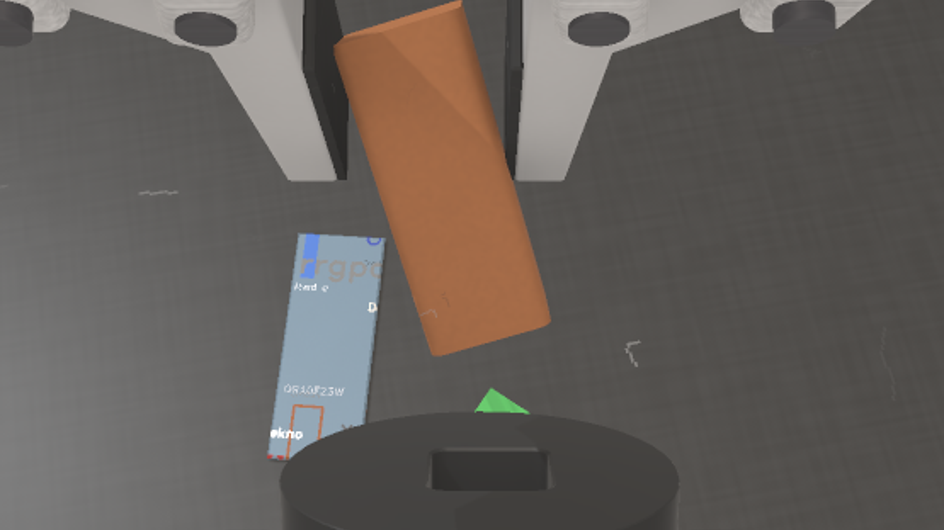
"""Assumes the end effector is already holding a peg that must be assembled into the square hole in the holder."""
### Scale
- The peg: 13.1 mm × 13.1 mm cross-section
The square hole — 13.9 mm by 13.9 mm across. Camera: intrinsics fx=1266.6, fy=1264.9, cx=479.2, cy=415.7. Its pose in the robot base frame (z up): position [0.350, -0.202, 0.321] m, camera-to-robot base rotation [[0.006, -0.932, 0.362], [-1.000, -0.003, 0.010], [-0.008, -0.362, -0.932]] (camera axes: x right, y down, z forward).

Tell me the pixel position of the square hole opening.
[490, 468]
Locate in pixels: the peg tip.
[490, 323]
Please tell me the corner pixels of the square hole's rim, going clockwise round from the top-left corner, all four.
[431, 448], [547, 448], [554, 489], [426, 489]
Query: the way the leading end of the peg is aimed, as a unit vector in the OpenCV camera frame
[0.28, 0.89, 0.35]
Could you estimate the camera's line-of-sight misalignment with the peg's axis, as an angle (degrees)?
73 degrees
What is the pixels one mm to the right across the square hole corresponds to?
8.7
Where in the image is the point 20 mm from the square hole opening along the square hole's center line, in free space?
[490, 296]
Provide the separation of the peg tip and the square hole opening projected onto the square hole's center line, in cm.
1.8 cm
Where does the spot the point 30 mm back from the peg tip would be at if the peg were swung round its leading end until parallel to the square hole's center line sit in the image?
[490, 34]
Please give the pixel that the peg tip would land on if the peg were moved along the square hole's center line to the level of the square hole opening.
[489, 475]
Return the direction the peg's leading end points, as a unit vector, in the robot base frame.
[-0.70, -0.28, -0.65]
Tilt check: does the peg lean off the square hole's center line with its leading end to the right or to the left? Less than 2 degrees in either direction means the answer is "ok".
Right
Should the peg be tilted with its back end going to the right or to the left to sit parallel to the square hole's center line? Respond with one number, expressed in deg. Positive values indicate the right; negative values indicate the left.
16
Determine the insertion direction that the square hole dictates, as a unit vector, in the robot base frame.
[-0.78, 0.00, -0.62]
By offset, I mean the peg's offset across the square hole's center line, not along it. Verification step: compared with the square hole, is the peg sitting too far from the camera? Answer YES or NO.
NO
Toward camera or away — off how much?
2 mm toward the camera.
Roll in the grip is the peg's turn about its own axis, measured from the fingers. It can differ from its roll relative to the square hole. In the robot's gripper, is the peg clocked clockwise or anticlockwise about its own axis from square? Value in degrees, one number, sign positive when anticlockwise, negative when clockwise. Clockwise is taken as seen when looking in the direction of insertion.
1
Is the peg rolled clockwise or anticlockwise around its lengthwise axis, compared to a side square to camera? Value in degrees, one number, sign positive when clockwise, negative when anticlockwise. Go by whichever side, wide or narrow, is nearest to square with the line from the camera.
4
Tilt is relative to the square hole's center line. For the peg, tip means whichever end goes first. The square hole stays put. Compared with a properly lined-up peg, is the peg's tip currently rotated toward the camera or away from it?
The tip is rotated 4° away from the camera.
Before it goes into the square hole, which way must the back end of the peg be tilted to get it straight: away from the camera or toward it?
The back end must be tilted 4° away from the camera.
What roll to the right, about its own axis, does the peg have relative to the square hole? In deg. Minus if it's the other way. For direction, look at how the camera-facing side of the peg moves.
0
